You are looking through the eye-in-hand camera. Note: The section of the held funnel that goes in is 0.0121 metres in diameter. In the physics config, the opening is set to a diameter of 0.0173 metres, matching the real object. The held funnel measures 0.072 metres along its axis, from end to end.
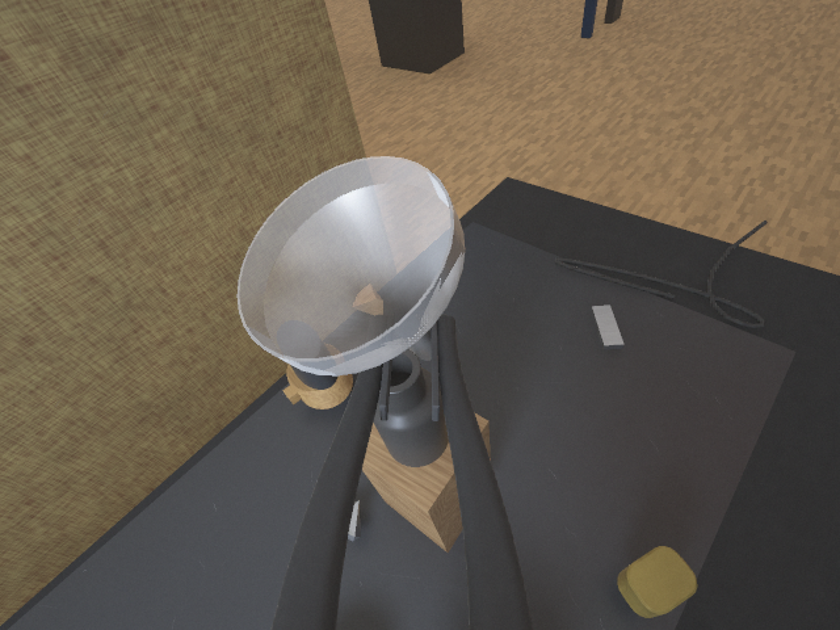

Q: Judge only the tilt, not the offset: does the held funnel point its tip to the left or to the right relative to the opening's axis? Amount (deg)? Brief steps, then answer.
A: Tip at (428, 349)
50 mm back along its center line: (373, 288)
If it were straight, that would be at (406, 257)
The difference has a component of 40.6 px to the left
At about 3.22 px/mm, that's 40.6 / 3.22 = 12.6 mm
Its top leans asin(12.6 / 50) = 15° that way, so its tip points to the right
So: 15° right

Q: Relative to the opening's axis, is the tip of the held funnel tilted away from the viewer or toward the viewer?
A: Away
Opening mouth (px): (393, 369)
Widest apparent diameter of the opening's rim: 40 px
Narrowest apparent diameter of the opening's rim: 32 px
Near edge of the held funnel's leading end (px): (431, 359)
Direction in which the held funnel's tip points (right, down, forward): [0.35, 0.44, 0.83]
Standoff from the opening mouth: 12.0 mm
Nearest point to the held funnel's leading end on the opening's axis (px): (387, 353)
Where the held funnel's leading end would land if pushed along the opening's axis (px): (431, 365)
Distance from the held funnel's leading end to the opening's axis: 16.9 mm
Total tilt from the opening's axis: 17°
